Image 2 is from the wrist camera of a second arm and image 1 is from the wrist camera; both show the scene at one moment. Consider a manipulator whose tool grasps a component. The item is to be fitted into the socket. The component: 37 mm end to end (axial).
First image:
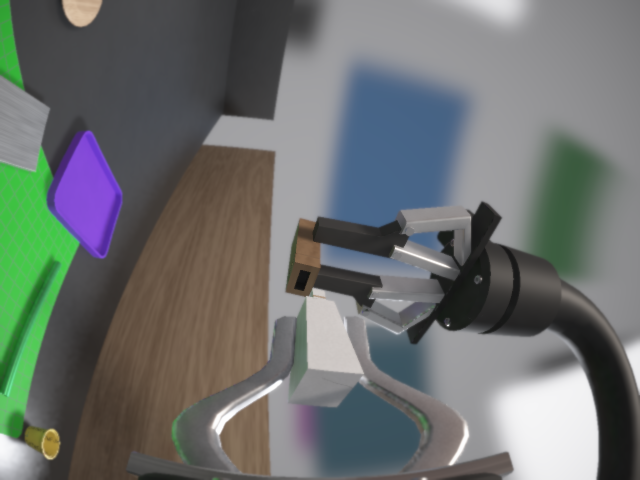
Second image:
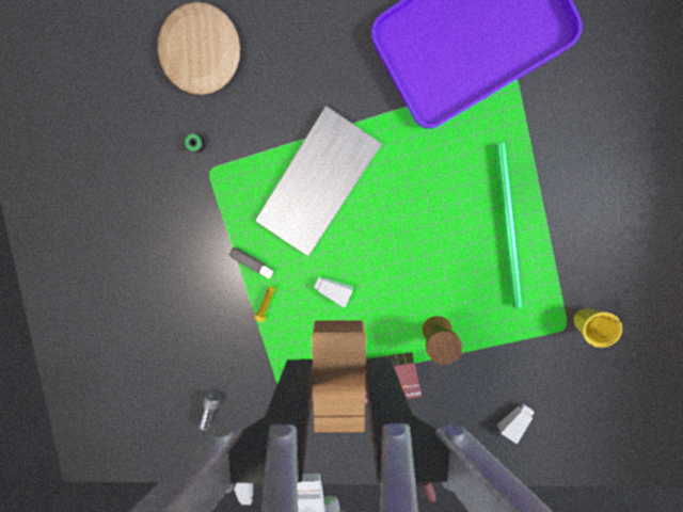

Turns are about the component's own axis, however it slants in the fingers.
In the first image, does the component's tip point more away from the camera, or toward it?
away
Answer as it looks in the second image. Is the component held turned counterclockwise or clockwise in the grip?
counterclockwise
